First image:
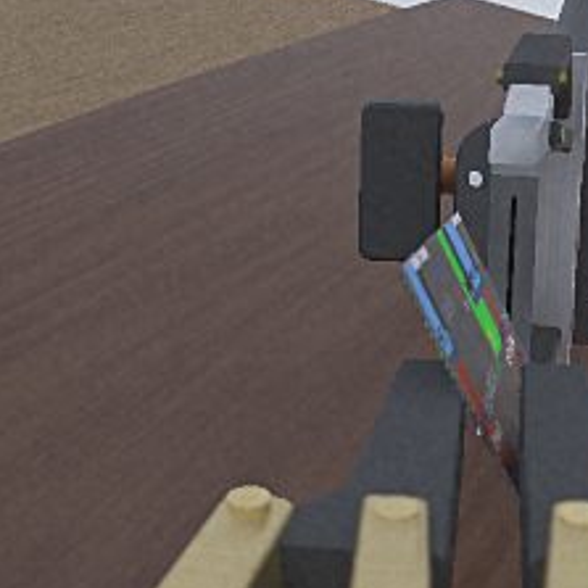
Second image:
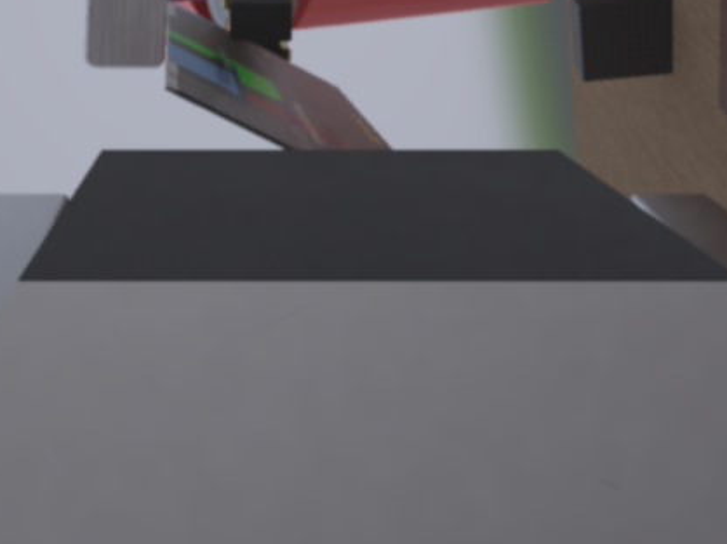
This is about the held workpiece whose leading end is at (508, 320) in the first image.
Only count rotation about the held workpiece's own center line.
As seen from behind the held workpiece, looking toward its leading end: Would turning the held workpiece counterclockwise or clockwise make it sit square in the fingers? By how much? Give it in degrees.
27° clockwise
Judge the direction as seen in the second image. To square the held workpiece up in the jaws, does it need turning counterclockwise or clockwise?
Counterclockwise
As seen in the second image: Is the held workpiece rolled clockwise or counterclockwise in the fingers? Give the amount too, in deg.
27° clockwise
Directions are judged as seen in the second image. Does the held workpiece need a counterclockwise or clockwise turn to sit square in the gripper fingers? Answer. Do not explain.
Counterclockwise
